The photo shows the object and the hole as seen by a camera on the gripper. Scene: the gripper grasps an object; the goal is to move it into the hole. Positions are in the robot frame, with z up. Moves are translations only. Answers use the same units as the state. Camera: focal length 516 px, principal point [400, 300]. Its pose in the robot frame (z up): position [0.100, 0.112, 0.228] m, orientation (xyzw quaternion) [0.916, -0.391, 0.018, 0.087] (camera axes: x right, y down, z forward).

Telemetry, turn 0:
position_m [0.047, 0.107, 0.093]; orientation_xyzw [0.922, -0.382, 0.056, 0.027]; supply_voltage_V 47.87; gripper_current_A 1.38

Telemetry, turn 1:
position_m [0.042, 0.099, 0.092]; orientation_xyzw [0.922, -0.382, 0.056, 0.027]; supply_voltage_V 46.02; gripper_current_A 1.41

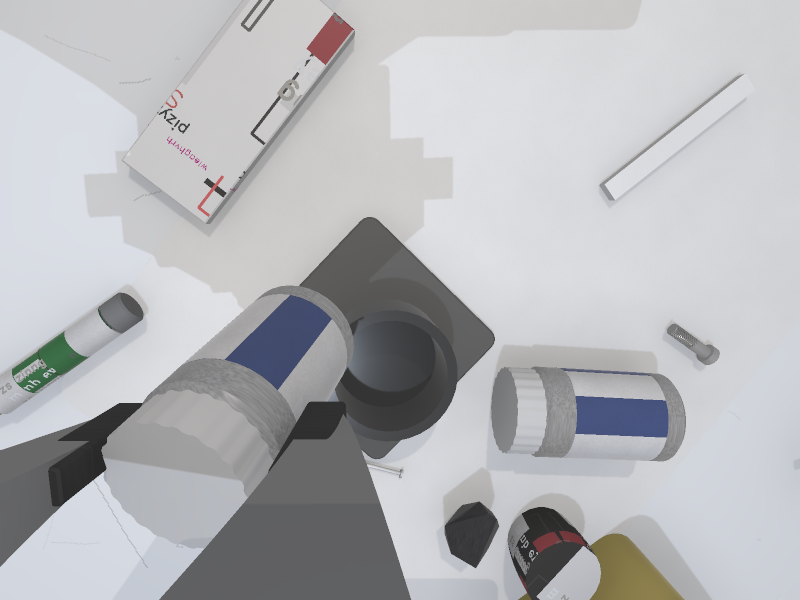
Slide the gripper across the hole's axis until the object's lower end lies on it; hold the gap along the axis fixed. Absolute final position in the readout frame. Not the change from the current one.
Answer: [0.049, 0.061, 0.092]
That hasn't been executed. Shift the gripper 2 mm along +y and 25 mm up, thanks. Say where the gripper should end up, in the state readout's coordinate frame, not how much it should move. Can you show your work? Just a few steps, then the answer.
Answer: Now at [0.042, 0.099, 0.092]
Move by [0.000, 0.002, 0.025]
x: 0.042 + 0.000 = 0.042
y: 0.099 + 0.002 = 0.101
z: 0.092 + 0.025 = 0.117
=> [0.042, 0.101, 0.117]
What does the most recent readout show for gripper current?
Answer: 1.41 A
